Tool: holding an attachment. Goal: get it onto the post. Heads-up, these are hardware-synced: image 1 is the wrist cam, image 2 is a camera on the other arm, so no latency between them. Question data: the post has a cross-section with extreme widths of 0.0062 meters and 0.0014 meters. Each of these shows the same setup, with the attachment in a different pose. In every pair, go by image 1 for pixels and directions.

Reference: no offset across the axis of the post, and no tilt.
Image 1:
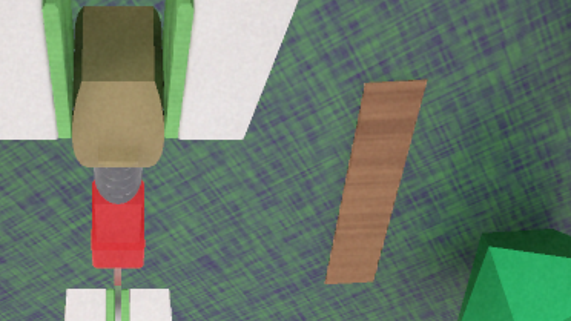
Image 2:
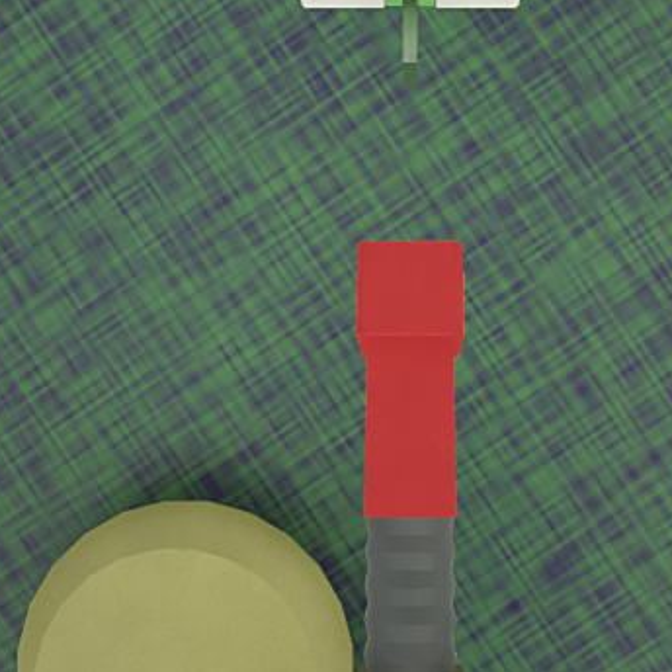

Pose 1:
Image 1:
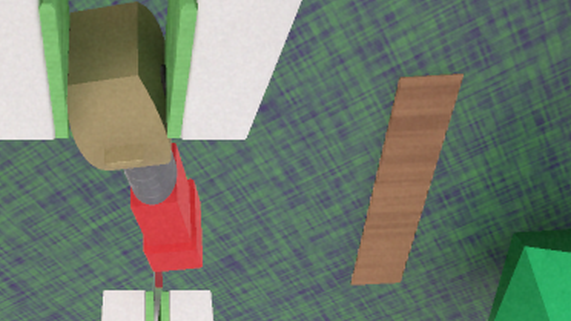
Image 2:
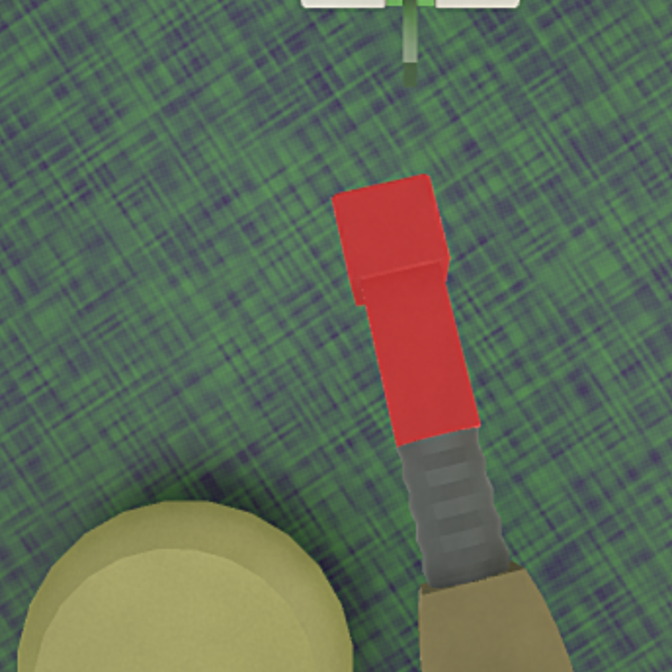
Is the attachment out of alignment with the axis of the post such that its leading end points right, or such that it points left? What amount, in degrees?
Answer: 13° right

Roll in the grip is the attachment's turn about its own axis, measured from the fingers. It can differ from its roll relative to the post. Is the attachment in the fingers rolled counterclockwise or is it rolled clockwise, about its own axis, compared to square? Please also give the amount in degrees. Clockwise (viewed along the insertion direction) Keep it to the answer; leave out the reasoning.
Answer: 0°

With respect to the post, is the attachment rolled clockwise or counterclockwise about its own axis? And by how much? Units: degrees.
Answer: 0°

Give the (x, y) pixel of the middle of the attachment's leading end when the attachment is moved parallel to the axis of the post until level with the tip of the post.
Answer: (172, 262)

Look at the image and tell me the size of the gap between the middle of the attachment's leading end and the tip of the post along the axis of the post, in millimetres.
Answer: 13

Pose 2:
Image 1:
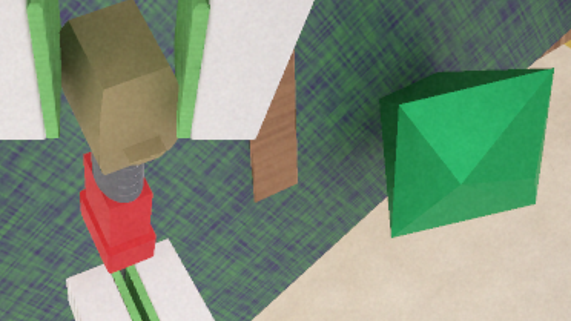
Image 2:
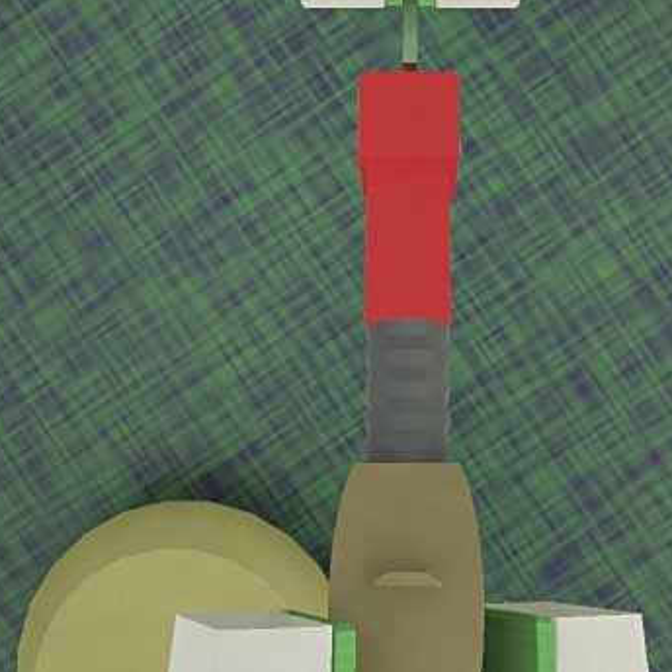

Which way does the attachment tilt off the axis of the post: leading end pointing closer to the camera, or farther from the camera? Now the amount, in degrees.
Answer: 0°

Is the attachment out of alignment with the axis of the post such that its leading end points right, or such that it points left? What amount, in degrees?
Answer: 0°

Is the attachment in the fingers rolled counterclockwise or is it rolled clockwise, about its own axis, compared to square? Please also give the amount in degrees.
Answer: 23° counterclockwise

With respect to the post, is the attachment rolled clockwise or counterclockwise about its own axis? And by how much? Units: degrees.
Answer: 0°

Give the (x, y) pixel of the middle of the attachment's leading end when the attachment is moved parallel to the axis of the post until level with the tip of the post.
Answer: (117, 240)

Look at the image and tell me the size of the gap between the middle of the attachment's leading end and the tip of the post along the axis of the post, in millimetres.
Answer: 3

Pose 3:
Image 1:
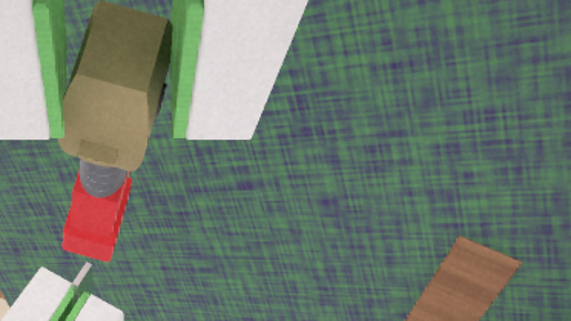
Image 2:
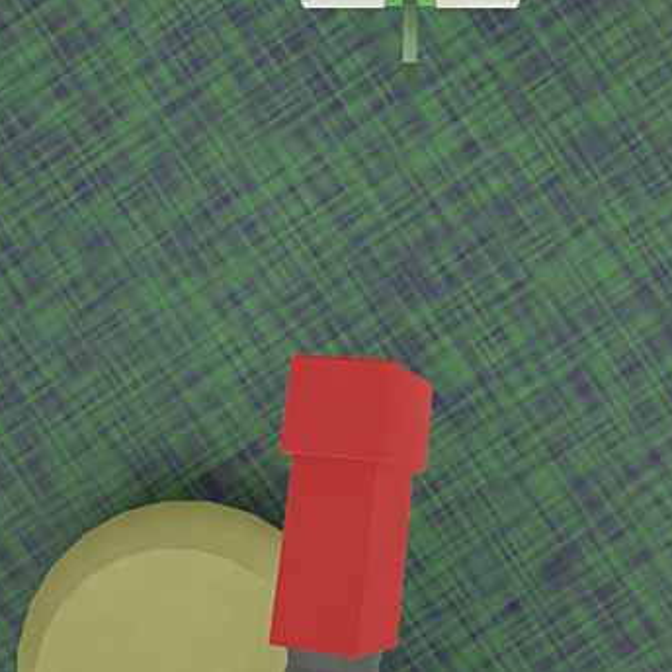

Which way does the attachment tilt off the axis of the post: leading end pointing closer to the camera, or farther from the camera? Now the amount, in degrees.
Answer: 3° farther

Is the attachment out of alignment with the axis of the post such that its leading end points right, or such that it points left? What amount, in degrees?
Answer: 5° left

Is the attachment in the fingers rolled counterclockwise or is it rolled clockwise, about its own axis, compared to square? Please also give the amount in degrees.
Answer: 15° clockwise

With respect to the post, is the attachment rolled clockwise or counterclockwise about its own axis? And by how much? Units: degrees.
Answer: 16° counterclockwise

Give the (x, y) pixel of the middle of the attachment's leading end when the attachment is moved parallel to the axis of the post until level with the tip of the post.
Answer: (98, 280)

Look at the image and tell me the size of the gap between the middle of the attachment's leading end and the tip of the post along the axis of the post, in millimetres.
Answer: 30

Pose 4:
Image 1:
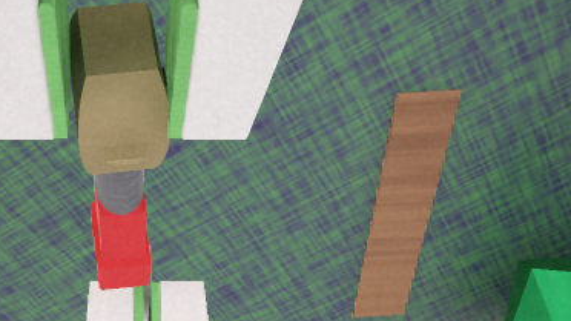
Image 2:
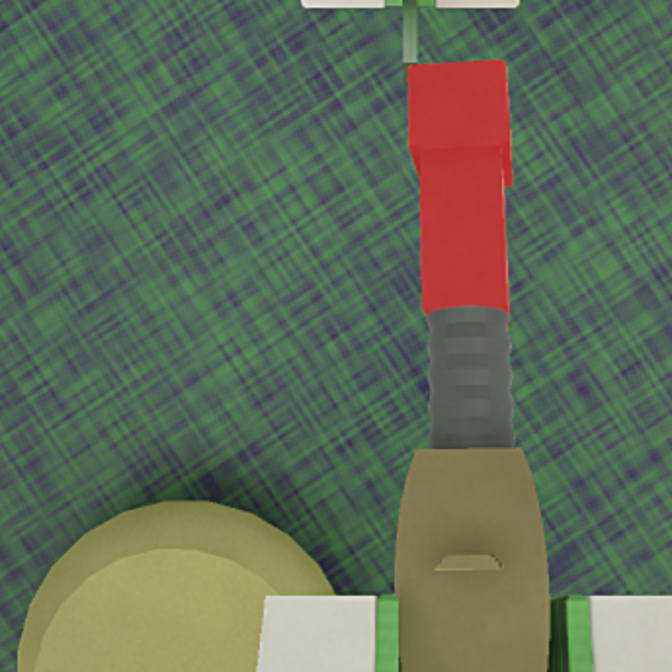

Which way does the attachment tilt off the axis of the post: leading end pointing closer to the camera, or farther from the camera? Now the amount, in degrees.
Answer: 0°

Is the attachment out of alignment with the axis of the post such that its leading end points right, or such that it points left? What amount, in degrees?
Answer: 1° right

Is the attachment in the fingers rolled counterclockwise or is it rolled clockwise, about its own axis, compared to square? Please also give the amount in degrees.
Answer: 7° counterclockwise

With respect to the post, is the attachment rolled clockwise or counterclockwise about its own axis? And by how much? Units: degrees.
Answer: 7° counterclockwise

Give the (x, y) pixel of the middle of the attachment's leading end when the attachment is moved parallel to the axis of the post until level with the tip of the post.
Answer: (120, 258)

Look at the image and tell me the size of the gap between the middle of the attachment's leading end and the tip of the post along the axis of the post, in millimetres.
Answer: 2

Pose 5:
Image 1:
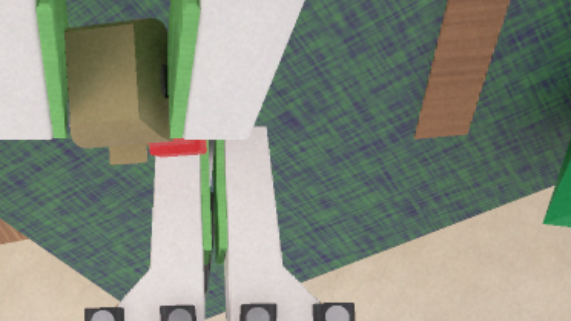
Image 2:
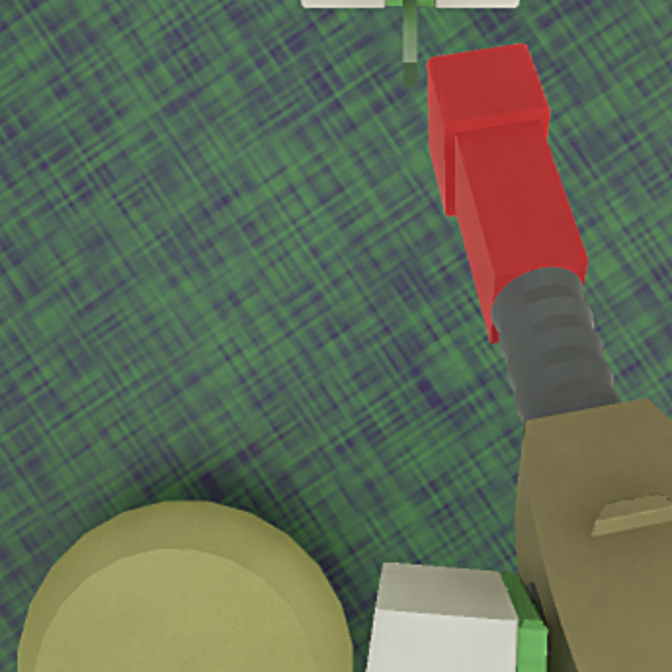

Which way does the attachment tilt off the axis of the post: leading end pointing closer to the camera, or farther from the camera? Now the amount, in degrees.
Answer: 20° farther

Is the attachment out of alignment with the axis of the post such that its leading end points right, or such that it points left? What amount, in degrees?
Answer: 9° right

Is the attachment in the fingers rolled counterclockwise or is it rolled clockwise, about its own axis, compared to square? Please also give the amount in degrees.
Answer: 4° counterclockwise

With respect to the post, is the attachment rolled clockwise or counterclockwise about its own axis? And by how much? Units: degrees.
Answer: 0°

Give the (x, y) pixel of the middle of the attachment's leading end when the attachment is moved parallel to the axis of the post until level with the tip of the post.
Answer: (180, 128)

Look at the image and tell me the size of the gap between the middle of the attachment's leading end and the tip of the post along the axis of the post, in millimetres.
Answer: 4
